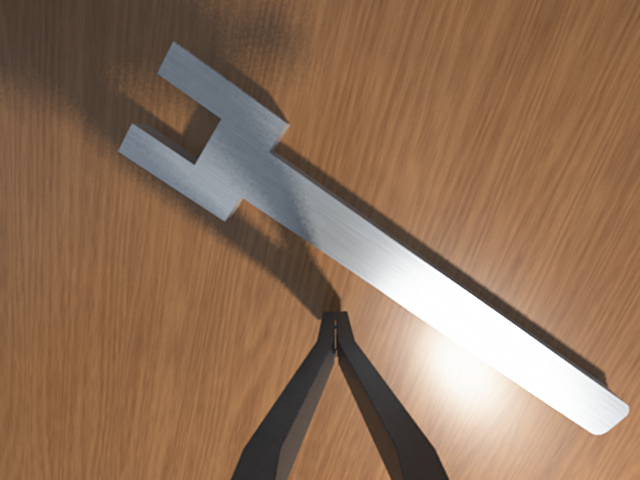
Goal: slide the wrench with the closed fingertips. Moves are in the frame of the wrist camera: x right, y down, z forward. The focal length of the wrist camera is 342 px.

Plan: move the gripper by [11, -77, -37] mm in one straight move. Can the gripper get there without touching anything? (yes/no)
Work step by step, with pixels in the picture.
Path of the gripper's tip: [335, 322] to [368, 136]
Height above the table: 5 mm to 18 mm
After 22 mm, a finger hits the wrench at [356, 274].
Answer: no

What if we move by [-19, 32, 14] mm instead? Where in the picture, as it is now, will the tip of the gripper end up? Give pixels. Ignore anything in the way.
[296, 377]

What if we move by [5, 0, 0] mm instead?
[344, 322]
